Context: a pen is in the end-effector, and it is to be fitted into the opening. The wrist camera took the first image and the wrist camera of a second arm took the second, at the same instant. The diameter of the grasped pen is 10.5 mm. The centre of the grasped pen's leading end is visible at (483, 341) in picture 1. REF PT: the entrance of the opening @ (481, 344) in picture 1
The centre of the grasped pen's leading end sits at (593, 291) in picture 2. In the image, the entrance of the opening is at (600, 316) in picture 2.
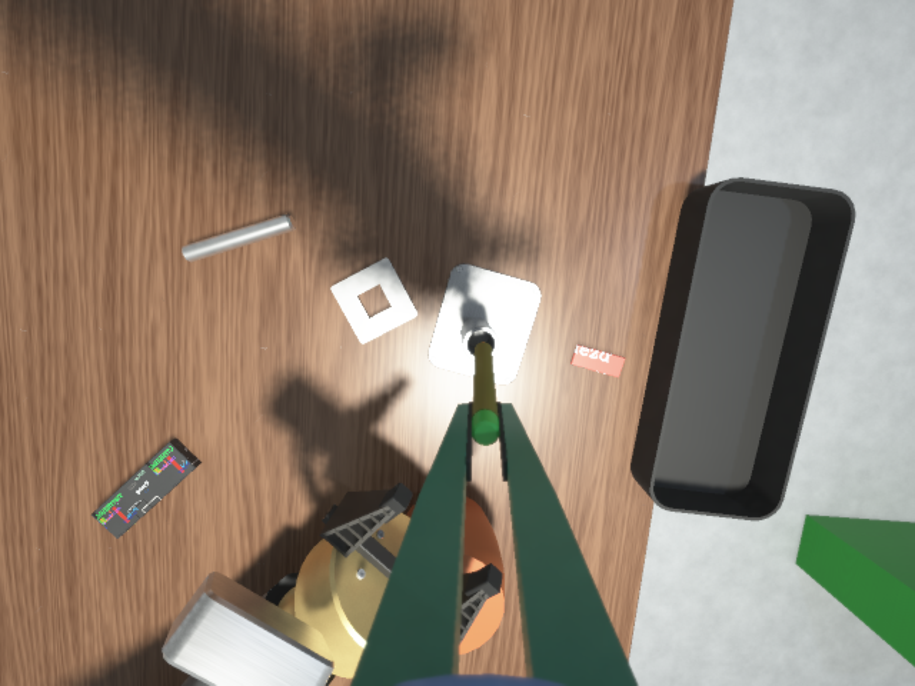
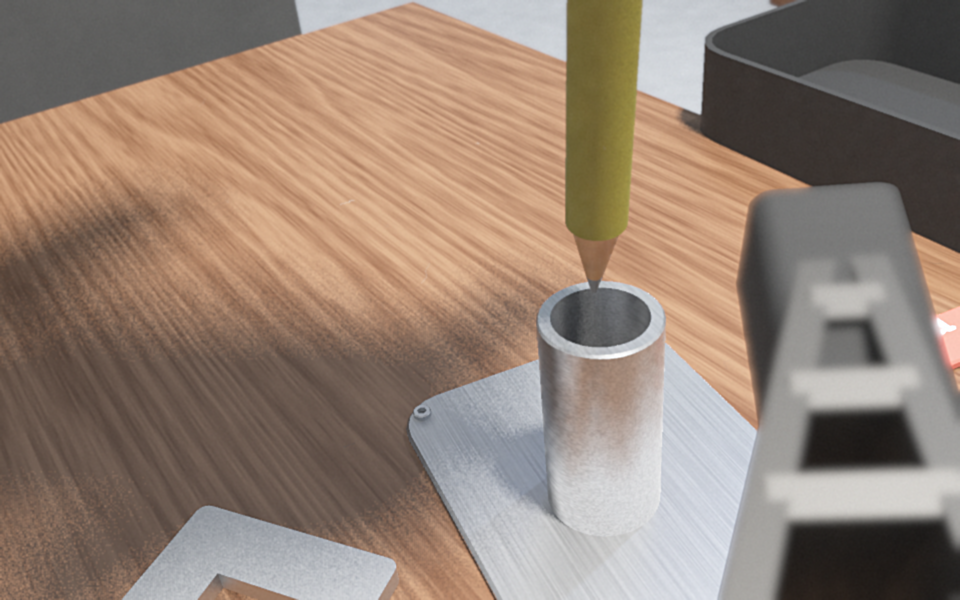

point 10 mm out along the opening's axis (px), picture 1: (482, 347)
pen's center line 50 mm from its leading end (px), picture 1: (483, 373)
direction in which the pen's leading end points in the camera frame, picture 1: [0.07, -0.28, 0.96]
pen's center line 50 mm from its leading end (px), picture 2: (603, 35)
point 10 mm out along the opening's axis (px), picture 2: (599, 269)
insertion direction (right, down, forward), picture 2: [0.09, 0.81, 0.58]
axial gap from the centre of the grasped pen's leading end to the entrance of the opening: 4 mm
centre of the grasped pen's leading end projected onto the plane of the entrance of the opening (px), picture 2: (594, 308)
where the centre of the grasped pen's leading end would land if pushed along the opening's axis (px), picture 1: (482, 340)

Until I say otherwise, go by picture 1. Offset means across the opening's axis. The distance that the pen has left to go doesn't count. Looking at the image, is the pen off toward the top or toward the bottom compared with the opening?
It's off toward the top of the image.

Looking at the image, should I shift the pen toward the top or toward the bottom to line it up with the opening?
Shift it toward the bottom of the image.

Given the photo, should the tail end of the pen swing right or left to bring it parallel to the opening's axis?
right

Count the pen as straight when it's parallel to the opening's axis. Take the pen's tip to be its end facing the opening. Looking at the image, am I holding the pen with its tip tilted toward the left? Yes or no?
No

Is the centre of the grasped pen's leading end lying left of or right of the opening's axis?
right

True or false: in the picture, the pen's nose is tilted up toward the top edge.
True

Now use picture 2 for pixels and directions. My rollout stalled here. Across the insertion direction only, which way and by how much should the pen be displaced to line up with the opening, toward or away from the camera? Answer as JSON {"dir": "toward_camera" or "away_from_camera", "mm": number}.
{"dir": "toward_camera", "mm": 2}
